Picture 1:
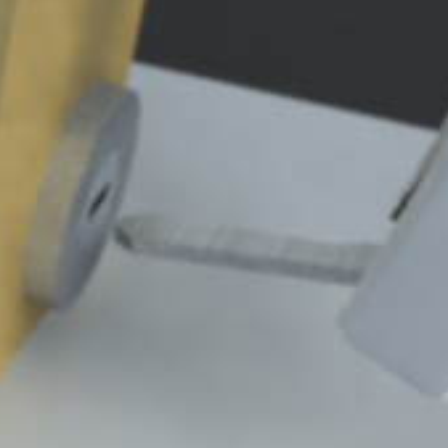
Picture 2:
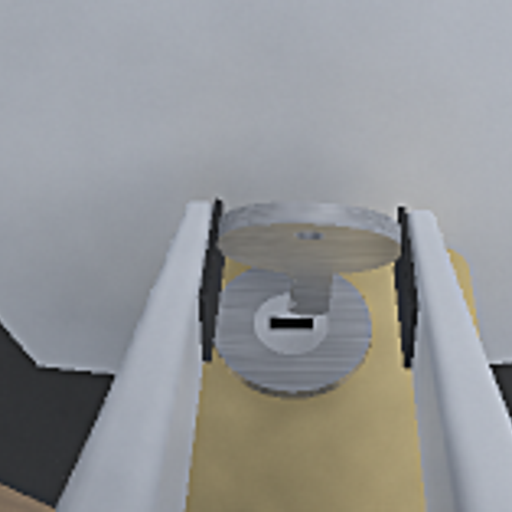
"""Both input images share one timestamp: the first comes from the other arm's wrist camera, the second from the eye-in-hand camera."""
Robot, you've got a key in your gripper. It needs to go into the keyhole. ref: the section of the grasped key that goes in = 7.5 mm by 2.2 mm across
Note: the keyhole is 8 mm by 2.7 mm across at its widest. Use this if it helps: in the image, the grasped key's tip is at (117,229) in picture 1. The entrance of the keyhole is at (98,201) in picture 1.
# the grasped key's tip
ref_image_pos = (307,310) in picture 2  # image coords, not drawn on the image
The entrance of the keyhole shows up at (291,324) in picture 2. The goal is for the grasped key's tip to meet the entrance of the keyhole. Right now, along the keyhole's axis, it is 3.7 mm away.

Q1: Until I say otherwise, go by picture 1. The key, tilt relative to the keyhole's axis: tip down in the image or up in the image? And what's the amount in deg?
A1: Down, 9°
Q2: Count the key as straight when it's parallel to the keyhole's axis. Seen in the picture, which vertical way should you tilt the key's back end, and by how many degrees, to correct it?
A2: Down, 9°
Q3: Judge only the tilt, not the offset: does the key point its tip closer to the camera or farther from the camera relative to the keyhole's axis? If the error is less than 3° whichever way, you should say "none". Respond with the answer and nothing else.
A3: Farther
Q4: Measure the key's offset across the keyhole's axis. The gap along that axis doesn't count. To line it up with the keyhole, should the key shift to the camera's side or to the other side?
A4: the other side
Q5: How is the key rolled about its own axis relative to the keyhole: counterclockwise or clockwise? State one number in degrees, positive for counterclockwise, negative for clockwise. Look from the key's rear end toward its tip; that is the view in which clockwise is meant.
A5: -2
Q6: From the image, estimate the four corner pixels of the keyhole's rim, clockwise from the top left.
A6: (110,178), (106,196), (86,224), (90,205)
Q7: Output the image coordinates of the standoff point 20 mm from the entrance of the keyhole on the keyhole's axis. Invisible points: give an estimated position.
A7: (253,249)
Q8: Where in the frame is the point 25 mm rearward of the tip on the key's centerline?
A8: (320,258)
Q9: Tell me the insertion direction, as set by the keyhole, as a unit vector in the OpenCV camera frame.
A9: [-0.89, -0.30, 0.35]
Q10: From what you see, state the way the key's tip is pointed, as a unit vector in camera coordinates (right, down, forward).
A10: [-0.88, -0.14, 0.44]
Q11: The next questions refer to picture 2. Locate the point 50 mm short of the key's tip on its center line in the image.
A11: (309,231)
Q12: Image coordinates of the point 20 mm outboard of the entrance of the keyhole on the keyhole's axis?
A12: (290,280)
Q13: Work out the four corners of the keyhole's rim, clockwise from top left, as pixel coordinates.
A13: (269,317), (313,318), (313,330), (269,329)
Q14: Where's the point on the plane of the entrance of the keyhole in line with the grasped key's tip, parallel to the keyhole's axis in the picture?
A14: (307,318)
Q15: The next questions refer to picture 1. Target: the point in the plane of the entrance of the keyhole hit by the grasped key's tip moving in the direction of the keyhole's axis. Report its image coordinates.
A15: (89,220)
